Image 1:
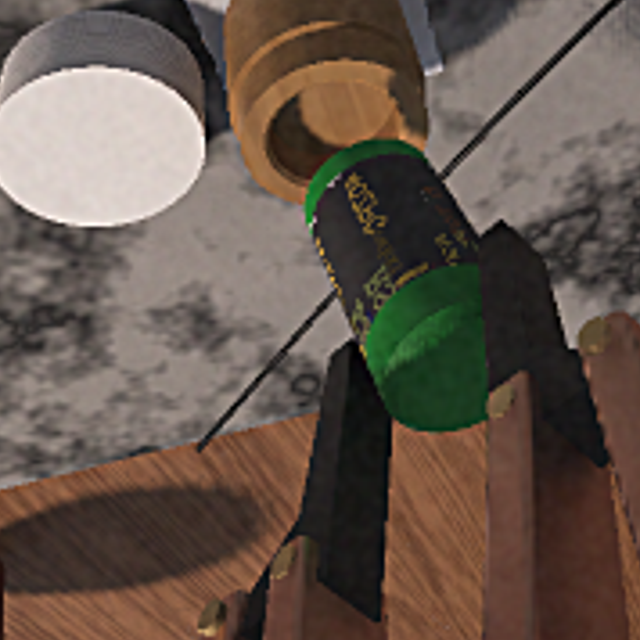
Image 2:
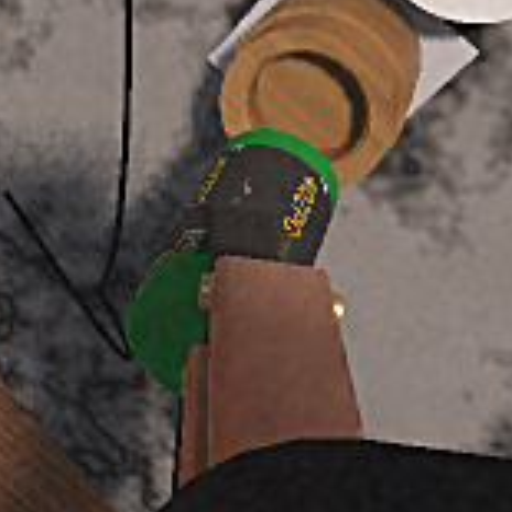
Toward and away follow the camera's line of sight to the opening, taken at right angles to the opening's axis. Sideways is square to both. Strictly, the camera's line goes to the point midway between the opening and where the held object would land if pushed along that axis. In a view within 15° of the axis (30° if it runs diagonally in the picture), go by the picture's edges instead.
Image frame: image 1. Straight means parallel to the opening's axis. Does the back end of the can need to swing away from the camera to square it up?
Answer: Yes
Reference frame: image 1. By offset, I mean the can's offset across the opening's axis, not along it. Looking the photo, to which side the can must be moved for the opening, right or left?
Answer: Left
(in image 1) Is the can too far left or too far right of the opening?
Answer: right
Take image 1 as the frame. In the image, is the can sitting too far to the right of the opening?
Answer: Yes
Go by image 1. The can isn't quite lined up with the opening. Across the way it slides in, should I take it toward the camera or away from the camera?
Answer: away
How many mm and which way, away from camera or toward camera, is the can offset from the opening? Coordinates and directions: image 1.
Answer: 4.4 mm toward the camera.
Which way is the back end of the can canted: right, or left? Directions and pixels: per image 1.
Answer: It's canted right.
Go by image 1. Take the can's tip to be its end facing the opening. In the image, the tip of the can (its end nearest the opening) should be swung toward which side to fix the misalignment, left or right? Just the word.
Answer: right
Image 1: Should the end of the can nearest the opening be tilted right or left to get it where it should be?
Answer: right
